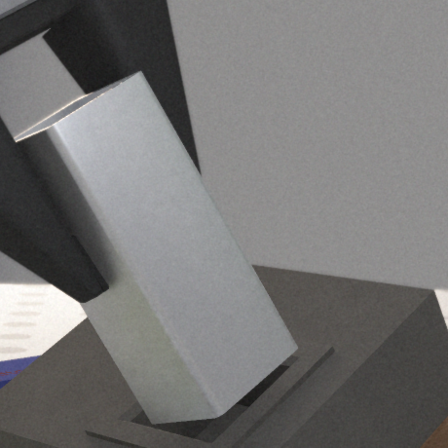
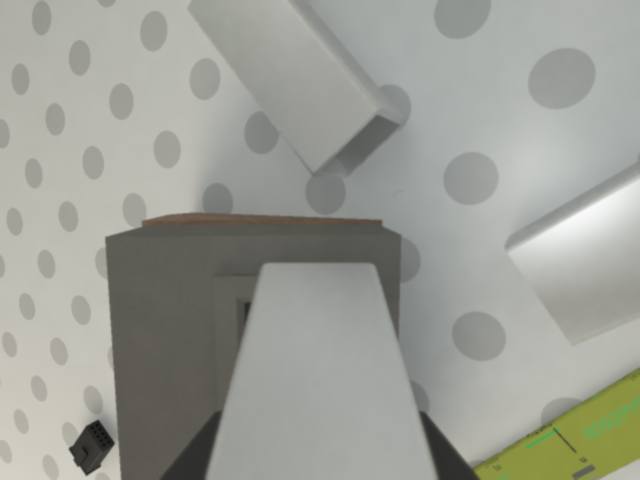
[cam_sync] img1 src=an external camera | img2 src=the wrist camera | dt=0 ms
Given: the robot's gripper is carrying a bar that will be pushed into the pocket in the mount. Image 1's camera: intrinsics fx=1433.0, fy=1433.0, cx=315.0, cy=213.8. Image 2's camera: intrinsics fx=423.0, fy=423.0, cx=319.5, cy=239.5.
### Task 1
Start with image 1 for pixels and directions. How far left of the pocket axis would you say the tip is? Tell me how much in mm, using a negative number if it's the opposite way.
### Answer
-4.0

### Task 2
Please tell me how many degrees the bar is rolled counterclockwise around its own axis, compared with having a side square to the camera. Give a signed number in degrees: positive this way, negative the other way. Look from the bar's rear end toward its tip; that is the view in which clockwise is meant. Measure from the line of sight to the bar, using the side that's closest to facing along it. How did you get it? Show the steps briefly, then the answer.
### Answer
Across its tip, its midline runs from (182, 421) to (264, 351)
Square to the camera, that would run from (170, 417) to (277, 353)
So it's rolled about 32° counterclockwise
So: 32

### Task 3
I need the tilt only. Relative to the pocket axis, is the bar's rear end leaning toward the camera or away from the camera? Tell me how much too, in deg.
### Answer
Away, 15 degrees

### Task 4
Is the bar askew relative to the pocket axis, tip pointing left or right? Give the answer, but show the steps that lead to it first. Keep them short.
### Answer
Tip at (224, 385)
50 mm back along its center line: (120, 208)
If it were straight, that would be at (148, 211)
The difference has a component of 24.1 px left
At about 4.37 px/mm, that's 24.1 / 4.37 = 5.5 mm
Its rear end leans asin(5.5 / 50) = 6° that way, so its tip points right
So: Right

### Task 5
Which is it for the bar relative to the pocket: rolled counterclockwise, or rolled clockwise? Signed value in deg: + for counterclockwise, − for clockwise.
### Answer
0

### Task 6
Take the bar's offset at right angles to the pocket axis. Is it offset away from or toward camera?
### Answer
Toward

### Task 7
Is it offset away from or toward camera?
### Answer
Toward
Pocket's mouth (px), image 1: (208, 388)
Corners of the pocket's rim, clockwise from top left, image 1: (127, 415), (205, 344), (289, 360), (210, 437)
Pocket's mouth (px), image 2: (298, 354)
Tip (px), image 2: (318, 313)
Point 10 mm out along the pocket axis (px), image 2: (298, 369)
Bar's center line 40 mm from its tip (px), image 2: (319, 434)
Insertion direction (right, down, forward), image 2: [-0.06, -0.13, 0.99]
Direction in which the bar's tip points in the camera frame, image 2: [-0.01, -0.39, 0.92]
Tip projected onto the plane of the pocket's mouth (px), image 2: (316, 304)
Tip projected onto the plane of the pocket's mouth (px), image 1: (235, 411)

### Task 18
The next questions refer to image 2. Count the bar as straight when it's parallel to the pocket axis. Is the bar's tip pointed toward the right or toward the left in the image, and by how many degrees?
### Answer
Toward the right, 4°

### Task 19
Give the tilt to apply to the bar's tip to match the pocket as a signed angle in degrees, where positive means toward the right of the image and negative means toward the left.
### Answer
-4°
